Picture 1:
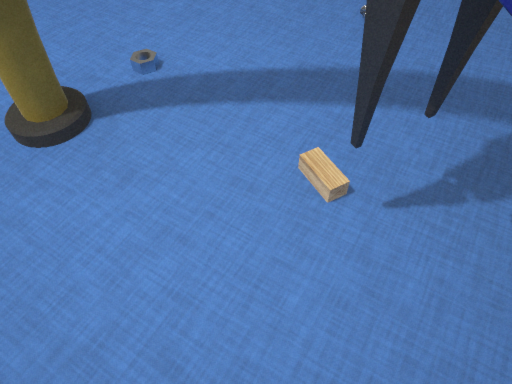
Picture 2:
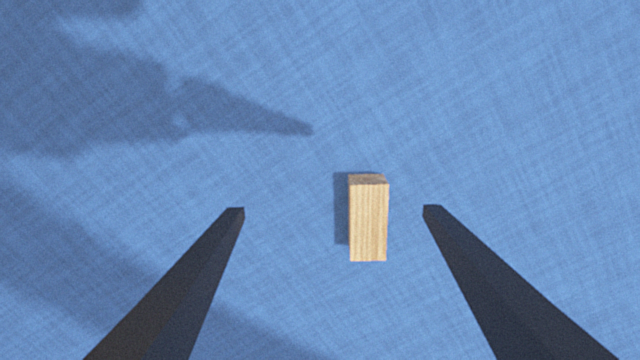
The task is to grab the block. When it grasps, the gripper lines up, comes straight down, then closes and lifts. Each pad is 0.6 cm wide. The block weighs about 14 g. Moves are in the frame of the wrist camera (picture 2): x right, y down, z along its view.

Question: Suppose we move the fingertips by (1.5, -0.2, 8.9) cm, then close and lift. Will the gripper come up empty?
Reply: No

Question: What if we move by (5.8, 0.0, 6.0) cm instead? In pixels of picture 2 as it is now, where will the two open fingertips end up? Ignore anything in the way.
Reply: (372, 202) and (493, 200)

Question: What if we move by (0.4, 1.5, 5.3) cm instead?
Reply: (273, 230) and (399, 229)

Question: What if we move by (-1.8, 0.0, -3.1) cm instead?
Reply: (157, 222) and (392, 219)

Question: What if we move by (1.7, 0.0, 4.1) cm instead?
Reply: (297, 204) and (432, 202)
